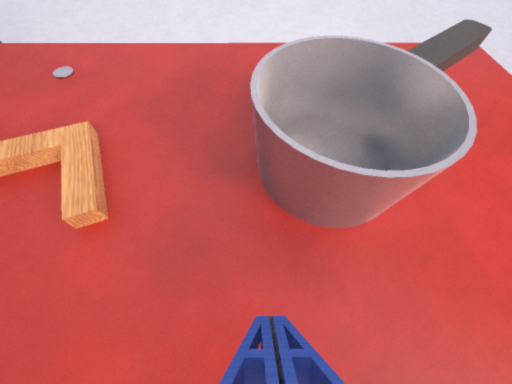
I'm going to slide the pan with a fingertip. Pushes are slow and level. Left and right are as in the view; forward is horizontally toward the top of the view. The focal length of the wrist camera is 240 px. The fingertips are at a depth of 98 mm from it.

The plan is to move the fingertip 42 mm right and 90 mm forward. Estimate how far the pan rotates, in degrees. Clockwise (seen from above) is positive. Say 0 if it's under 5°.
0

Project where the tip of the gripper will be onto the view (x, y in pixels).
(333, 156)

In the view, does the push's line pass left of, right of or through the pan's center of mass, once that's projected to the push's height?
Through it

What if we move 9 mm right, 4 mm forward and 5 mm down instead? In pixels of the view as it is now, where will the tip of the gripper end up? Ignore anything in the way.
(289, 313)

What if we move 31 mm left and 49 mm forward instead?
(206, 215)
